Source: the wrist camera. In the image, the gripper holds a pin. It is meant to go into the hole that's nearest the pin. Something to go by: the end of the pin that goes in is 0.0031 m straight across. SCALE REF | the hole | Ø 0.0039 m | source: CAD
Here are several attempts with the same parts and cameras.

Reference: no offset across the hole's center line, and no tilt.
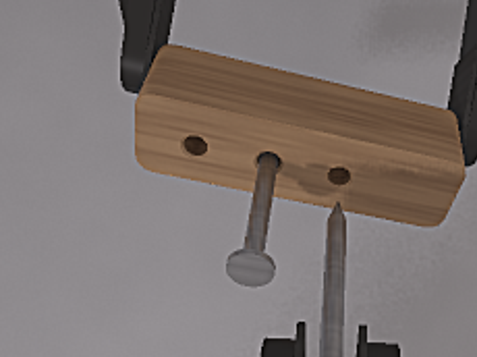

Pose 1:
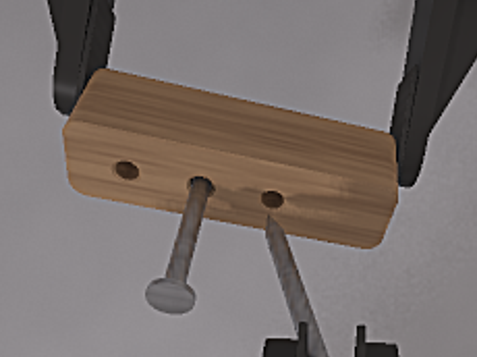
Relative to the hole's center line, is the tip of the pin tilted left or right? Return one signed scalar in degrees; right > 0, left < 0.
-17
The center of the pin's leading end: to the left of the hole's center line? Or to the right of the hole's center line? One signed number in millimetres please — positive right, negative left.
0
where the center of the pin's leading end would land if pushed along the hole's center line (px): [271, 195]

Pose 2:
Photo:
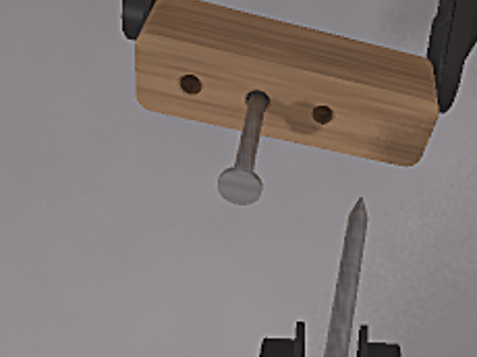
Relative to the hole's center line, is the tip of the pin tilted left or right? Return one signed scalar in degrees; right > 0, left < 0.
6
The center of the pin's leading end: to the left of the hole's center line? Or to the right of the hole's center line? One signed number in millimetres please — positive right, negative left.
7
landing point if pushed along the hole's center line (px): [361, 118]

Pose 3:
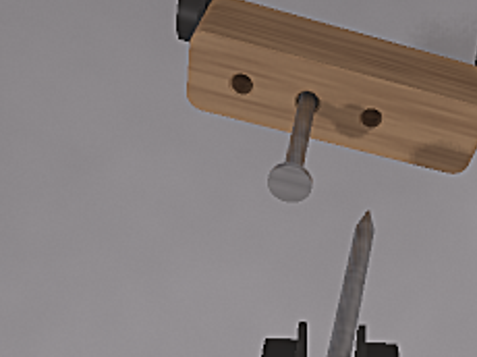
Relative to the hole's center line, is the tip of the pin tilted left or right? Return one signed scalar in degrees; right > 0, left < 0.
5
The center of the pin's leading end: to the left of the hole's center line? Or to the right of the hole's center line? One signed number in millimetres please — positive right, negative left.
1
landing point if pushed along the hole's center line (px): [373, 138]

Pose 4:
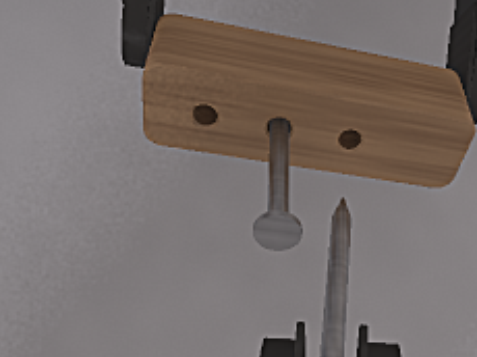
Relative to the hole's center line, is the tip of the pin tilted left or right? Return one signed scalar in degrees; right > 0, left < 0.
6
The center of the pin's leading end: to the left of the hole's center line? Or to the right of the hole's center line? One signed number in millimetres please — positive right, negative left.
-2
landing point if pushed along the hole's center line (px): [339, 156]

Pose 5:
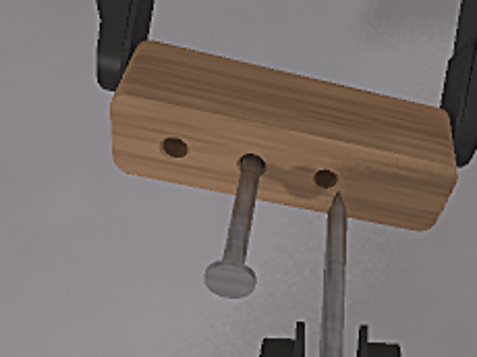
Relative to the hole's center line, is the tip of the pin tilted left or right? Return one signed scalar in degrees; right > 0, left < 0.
0
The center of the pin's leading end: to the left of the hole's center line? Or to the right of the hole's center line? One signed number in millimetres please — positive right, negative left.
2
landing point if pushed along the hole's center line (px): [338, 181]

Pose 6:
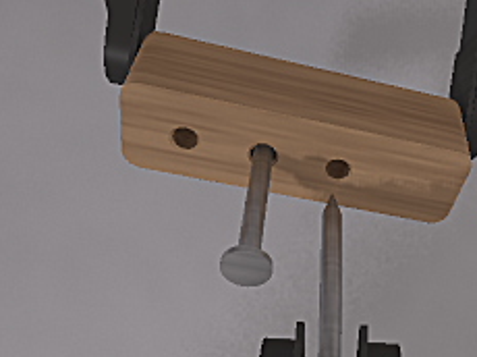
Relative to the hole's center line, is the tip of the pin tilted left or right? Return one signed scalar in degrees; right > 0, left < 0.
0
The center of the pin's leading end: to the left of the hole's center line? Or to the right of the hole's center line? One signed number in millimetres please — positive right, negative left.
-1
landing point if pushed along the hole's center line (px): [332, 184]

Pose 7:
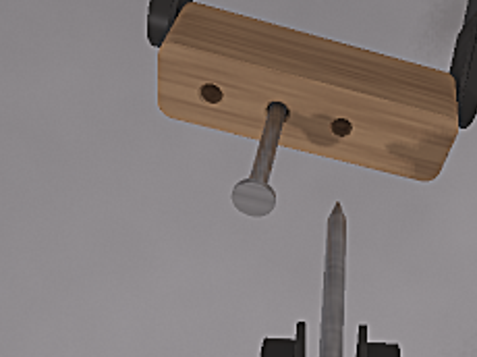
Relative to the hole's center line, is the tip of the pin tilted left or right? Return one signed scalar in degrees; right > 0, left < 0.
-3
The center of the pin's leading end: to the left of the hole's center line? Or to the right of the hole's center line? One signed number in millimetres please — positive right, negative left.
1
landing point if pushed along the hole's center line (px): [347, 130]
